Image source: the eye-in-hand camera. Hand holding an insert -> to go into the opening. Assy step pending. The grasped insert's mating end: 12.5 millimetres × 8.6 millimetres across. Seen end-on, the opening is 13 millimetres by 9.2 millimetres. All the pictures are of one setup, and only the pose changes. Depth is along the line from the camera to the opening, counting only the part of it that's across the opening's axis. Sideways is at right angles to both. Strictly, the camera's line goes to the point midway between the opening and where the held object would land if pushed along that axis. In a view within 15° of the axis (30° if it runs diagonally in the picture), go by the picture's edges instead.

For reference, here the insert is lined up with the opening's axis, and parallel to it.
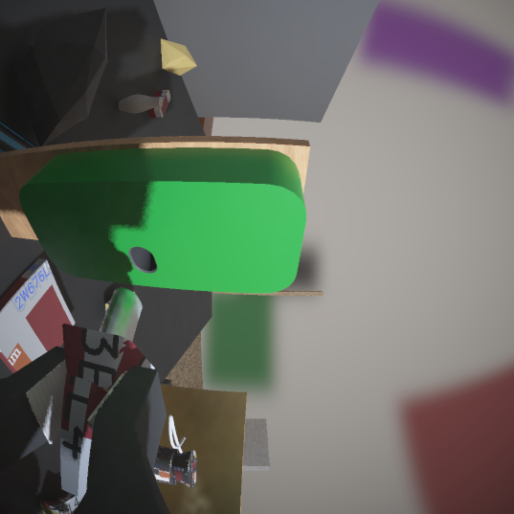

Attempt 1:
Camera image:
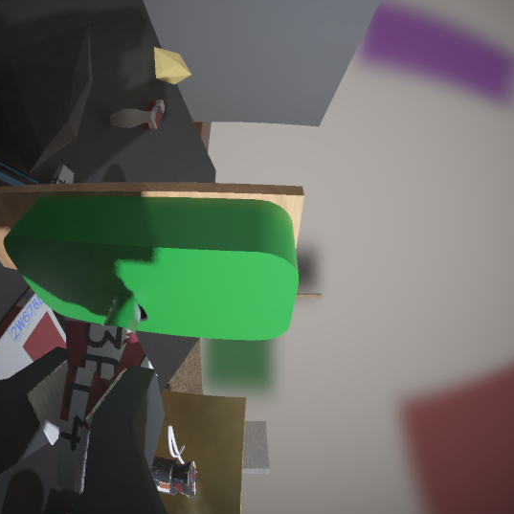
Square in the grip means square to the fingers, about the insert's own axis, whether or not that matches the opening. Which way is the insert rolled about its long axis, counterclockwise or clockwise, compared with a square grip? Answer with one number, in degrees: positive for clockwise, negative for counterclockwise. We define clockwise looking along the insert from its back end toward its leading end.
0
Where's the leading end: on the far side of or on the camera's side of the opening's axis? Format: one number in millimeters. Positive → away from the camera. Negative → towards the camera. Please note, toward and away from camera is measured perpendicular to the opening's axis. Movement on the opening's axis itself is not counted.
-4.1
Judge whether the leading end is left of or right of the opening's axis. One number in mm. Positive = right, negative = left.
-2.1
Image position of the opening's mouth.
(132, 310)
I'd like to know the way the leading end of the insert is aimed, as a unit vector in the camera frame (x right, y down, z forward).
[-0.14, -0.50, 0.86]

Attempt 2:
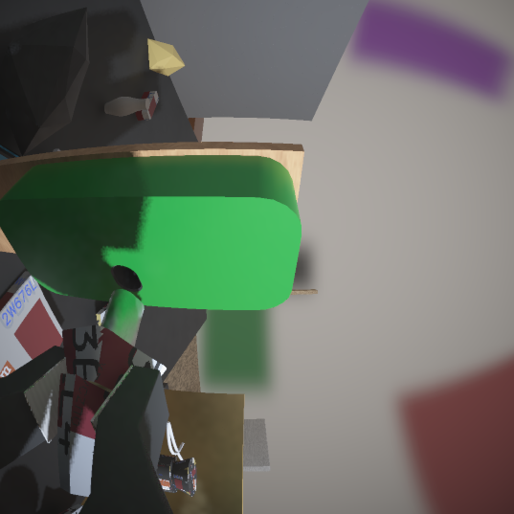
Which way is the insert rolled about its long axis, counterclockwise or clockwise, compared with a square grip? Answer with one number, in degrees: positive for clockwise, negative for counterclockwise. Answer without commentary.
-24
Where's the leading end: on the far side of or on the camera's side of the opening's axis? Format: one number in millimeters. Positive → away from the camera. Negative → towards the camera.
1.4
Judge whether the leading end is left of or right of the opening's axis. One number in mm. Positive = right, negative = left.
2.9
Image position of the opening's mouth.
(126, 279)
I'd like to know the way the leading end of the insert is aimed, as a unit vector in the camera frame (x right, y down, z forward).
[-0.09, -0.62, 0.78]

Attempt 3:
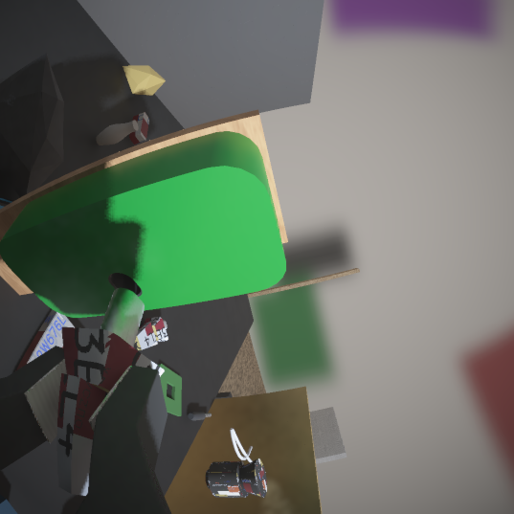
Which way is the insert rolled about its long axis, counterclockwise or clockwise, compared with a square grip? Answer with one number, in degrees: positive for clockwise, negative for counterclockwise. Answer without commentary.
-16
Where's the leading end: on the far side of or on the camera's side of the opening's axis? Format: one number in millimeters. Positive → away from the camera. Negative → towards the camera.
-3.0
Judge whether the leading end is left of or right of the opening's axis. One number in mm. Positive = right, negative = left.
2.6
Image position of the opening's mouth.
(125, 286)
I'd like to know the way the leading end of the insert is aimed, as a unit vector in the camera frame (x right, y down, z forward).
[-0.05, -0.64, 0.77]

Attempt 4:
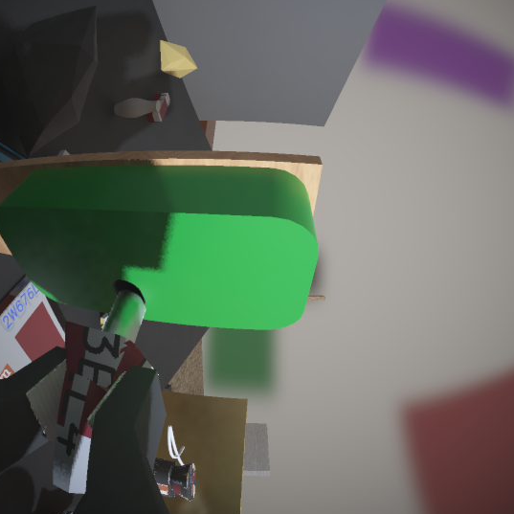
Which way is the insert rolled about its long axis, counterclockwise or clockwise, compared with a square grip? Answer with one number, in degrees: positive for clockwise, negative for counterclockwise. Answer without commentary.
0
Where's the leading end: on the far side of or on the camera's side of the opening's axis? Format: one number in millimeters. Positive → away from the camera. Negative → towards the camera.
2.8
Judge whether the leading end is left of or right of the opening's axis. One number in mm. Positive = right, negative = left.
2.0
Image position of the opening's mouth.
(128, 293)
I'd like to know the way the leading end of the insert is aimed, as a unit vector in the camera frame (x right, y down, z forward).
[-0.01, -0.60, 0.80]

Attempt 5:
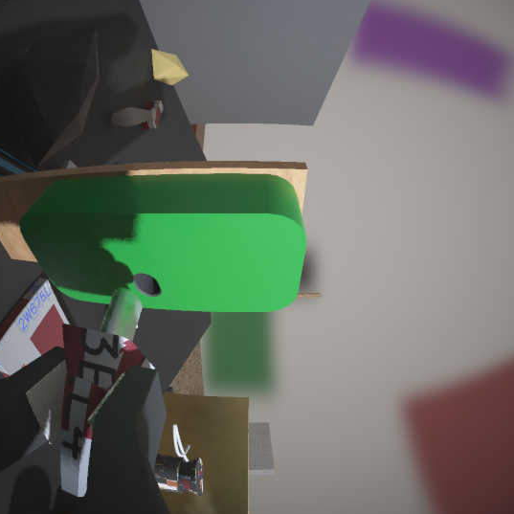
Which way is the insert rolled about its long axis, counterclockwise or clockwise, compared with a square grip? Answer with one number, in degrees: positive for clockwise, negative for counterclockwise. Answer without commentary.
0
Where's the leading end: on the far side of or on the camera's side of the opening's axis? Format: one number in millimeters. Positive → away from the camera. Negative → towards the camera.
-6.0
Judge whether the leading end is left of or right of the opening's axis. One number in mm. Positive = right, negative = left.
-4.8
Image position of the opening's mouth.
(147, 285)
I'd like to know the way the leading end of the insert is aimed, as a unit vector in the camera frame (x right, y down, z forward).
[-0.05, -0.64, 0.77]

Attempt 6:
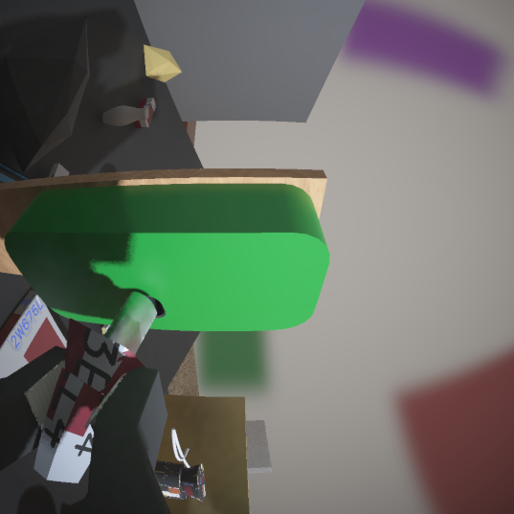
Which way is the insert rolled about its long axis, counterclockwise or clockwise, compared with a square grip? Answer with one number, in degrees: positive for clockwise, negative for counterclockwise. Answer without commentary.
0
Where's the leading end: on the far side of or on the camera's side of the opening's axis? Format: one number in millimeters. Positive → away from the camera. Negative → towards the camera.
-4.1
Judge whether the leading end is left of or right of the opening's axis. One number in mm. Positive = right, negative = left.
-2.0
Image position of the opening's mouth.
(149, 307)
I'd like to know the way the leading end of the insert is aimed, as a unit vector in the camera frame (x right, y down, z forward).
[0.20, -0.60, 0.77]
